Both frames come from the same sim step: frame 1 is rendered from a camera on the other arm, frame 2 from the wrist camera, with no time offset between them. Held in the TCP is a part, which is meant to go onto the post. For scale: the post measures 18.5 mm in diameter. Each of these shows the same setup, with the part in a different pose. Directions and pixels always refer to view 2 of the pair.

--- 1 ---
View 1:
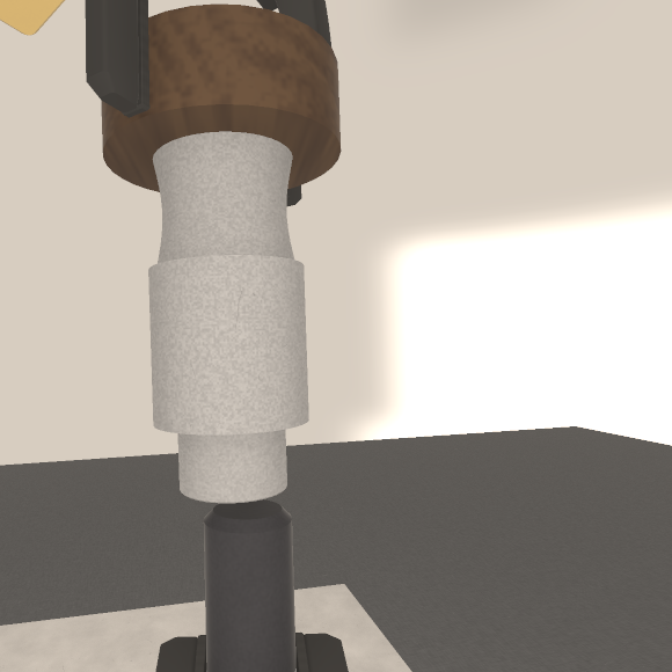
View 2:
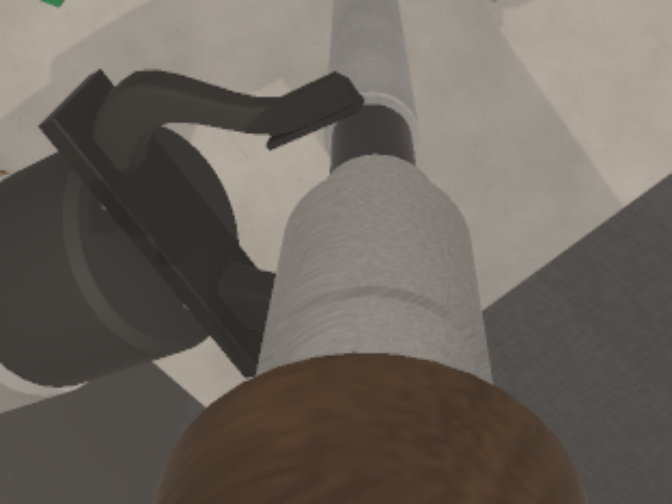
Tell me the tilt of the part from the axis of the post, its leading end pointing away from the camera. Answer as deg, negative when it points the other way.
-0.8
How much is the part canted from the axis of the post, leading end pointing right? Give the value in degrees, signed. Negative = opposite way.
2.2
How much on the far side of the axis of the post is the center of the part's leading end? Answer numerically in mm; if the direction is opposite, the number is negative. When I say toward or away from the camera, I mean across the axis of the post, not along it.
-3.6
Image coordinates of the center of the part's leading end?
(377, 208)
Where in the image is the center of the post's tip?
(375, 214)
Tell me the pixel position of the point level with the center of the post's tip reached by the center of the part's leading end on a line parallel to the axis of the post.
(377, 197)

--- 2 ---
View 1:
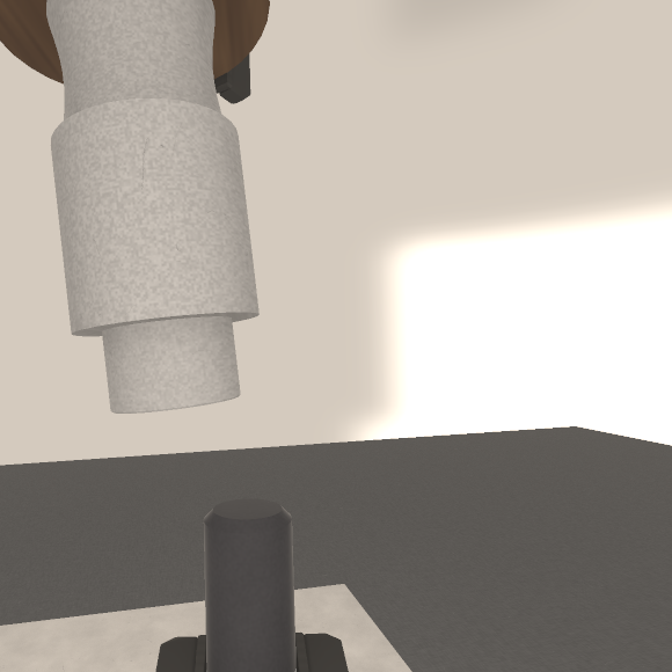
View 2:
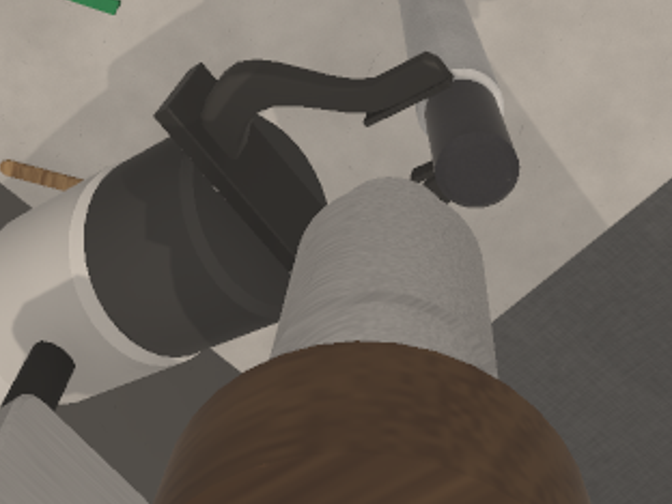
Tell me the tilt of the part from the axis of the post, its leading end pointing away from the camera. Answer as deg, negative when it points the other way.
4.1
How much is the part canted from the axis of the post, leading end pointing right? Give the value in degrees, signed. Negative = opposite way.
3.5
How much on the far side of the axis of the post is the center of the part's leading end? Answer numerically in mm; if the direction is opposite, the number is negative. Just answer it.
-4.2
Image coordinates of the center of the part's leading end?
(391, 232)
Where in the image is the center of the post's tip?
(478, 175)
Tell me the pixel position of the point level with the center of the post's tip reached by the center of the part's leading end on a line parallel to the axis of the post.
(387, 172)

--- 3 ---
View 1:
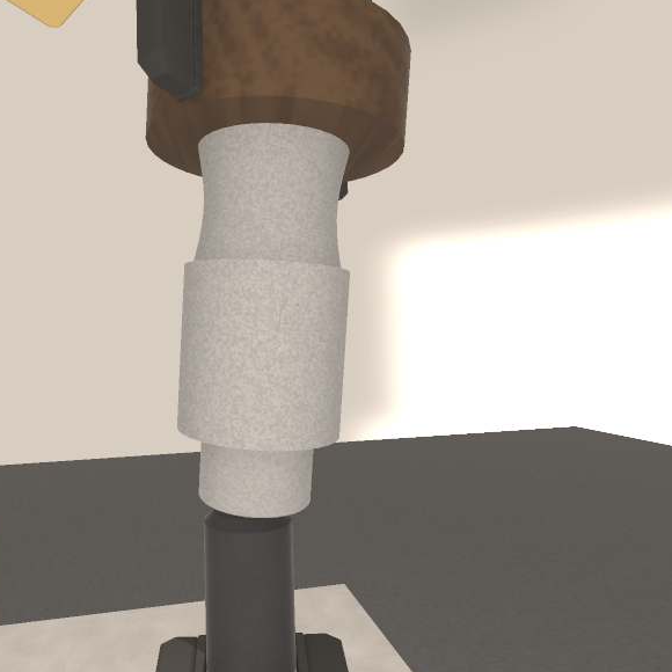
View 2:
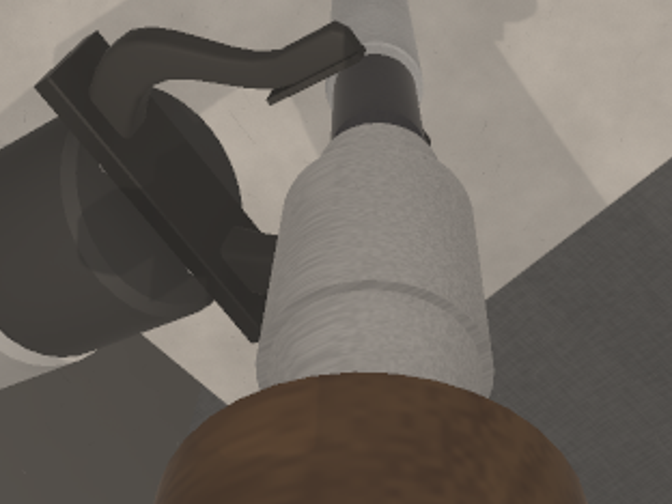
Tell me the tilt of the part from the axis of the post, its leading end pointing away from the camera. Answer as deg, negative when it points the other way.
-6.8
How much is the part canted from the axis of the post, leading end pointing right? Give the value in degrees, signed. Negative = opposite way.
2.6
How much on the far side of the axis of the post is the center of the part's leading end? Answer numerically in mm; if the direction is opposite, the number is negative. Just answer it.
1.8
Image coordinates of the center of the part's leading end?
(378, 175)
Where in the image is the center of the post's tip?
(378, 158)
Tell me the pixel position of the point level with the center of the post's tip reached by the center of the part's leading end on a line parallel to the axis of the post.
(378, 167)
